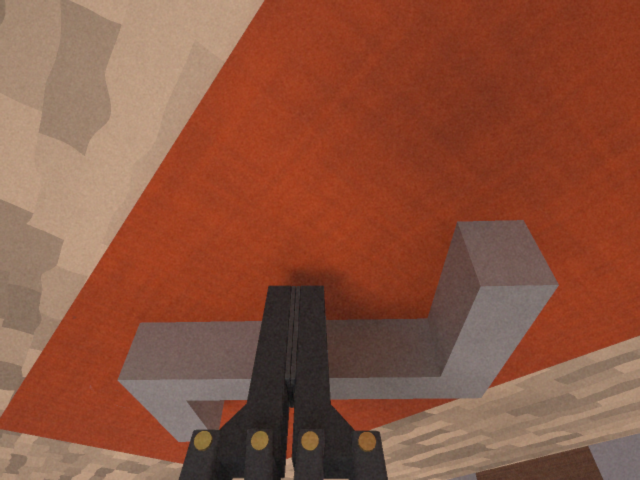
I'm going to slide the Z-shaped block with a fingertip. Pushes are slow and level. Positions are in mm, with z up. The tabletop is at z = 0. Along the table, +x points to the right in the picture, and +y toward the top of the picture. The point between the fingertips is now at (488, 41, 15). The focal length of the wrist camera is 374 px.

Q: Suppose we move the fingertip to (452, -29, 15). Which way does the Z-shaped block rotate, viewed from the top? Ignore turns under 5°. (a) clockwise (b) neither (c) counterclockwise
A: c

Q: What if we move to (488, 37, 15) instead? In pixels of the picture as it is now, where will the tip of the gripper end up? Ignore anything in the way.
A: (298, 309)

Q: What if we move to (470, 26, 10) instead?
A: (257, 315)

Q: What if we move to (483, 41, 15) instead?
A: (282, 303)
